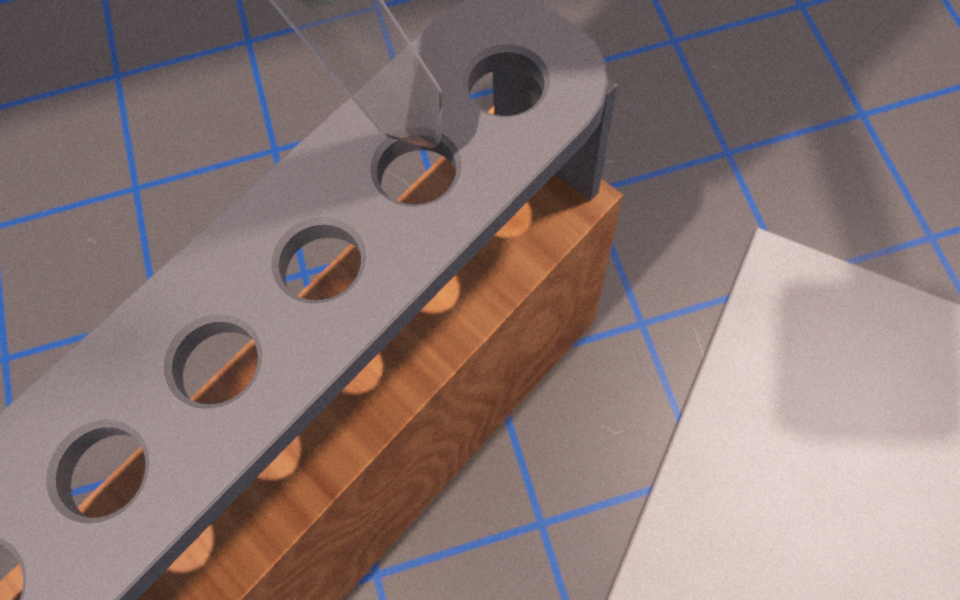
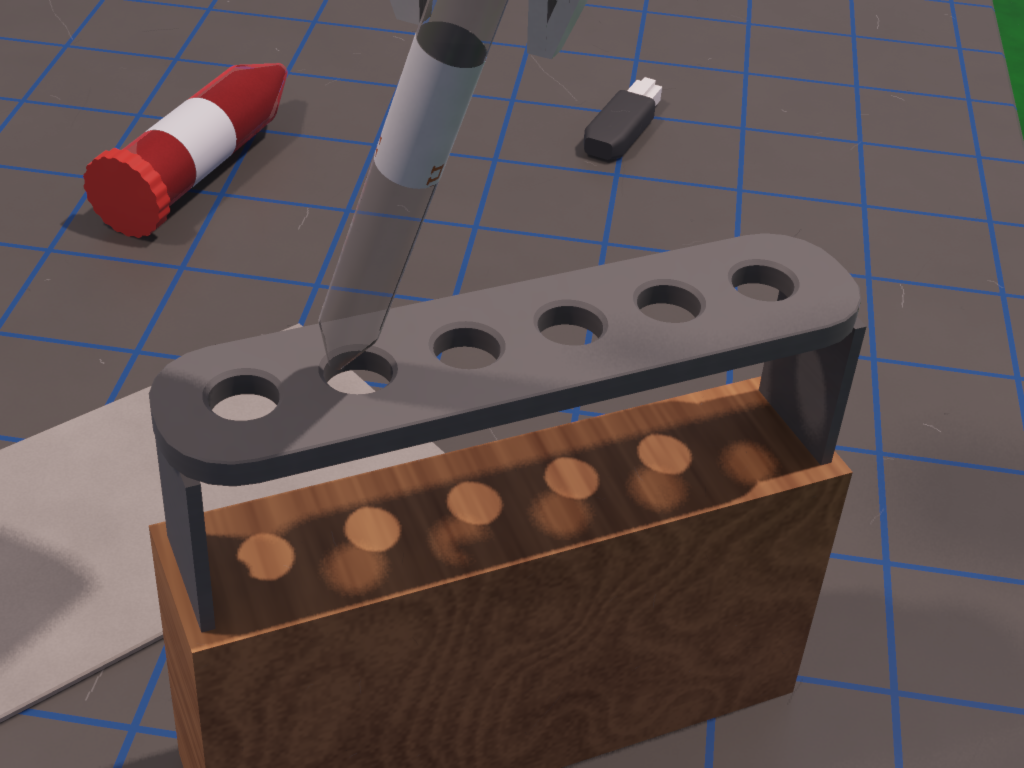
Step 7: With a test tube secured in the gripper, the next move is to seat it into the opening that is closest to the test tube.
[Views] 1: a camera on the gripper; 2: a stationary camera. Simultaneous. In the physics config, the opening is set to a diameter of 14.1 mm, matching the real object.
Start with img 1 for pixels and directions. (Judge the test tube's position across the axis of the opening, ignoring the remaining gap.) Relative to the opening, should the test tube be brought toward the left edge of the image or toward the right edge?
It should be brought toward the left edge.
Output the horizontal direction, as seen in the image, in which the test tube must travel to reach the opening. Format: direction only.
left
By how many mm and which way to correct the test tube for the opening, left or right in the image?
3.7 mm left
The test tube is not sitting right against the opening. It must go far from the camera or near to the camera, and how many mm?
Near to the camera, by 3.1 mm.
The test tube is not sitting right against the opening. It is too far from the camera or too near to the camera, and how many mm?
Too far from the camera, by 3.1 mm.
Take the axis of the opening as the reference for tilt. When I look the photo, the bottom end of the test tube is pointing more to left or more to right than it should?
right
